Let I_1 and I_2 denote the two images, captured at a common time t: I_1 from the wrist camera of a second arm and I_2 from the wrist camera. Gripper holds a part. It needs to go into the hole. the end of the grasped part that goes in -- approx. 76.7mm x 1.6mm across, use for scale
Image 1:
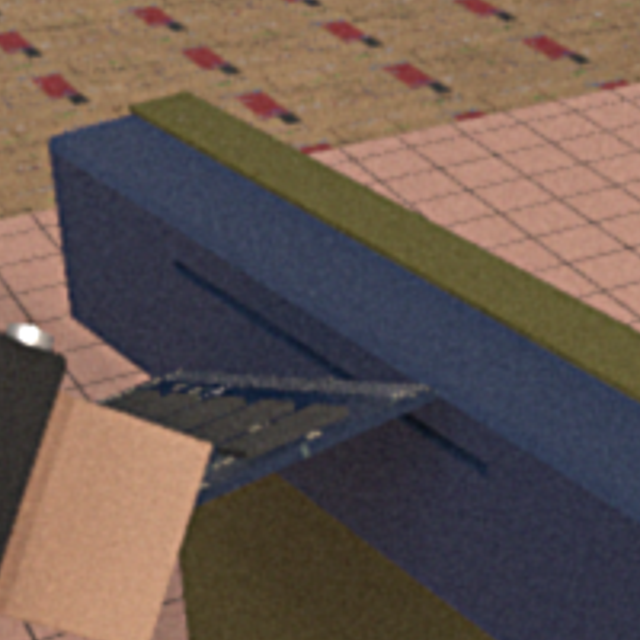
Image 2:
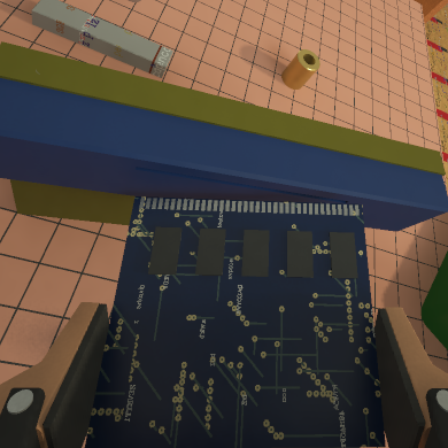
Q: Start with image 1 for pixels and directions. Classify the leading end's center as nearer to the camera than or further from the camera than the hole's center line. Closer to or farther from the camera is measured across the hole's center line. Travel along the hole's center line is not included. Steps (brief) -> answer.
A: Image 1: leading end at (290, 381), hole at (314, 357)
Image 2: leading end at (250, 201), hole at (253, 187)
Let g be the gap along the axis, d the offset away from image 1's camera, and s the offset downward in image 1
s ≈ 2.0 mm
In image 1 it looks 4.1 mm out along the axis: 0.89 g + 0.46 d = 4.1
In image 2 it looks -0.8 mm across the axis (right is positive): -0.99 d + 0.16 s = -0.8
Solving: g = 4.0 mm, d = 1.1 mm
Answer: further
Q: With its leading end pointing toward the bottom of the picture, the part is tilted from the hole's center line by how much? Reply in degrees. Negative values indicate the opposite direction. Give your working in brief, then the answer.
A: Leading end at (290, 381)
10 mm back along its center line: (226, 409)
If it were straight, that would be at (226, 405)
The difference has a component of 3.6 px toward the bottom of the picture
At about 7.57 px/mm, that's 3.6 / 7.57 = 0.5 mm
Its back end leans asin(0.5 / 10) = 3° that way, so its leading end points toward the top of the picture
Answer: -3
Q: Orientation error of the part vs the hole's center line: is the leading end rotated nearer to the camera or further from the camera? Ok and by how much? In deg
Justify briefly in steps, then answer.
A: If it were straight, the part would be seen about 64° from end-on
It's seen about 66° from end-on
Its back end leans 66 - 64 = 2° further from the camera, so its leading end points nearer to the camera
Answer: nearer, 2°
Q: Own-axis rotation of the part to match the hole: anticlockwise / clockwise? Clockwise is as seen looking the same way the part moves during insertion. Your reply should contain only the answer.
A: clockwise
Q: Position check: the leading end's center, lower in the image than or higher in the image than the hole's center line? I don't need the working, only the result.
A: lower
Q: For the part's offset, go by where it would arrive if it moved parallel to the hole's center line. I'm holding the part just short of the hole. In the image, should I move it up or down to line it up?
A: up
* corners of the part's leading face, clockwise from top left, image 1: (178, 369), (427, 384), (431, 397), (182, 379)
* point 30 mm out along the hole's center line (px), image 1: (116, 428)
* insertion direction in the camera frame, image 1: [0.80, -0.28, 0.53]
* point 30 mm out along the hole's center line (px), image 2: (251, 282)
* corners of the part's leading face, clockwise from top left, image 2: (140, 196), (357, 203), (356, 205), (141, 197)
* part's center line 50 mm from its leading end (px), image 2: (242, 379)
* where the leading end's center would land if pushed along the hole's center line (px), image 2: (251, 189)
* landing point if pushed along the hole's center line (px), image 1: (316, 372)
